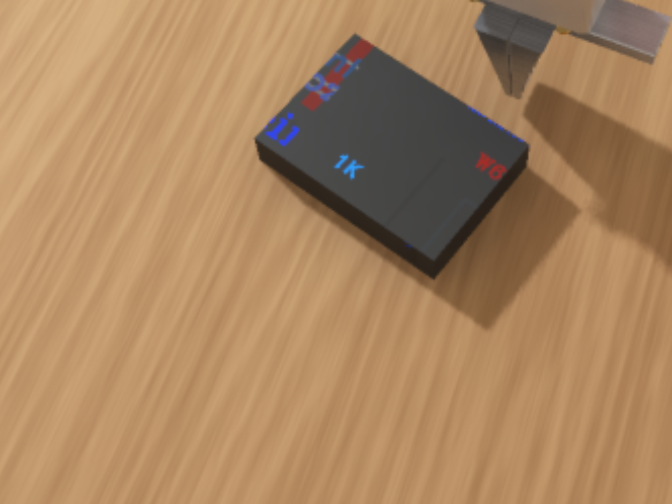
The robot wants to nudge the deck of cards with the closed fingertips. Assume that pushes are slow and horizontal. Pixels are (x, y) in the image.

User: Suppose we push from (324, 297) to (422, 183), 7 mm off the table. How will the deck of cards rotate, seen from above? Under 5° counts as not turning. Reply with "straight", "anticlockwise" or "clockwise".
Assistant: anticlockwise
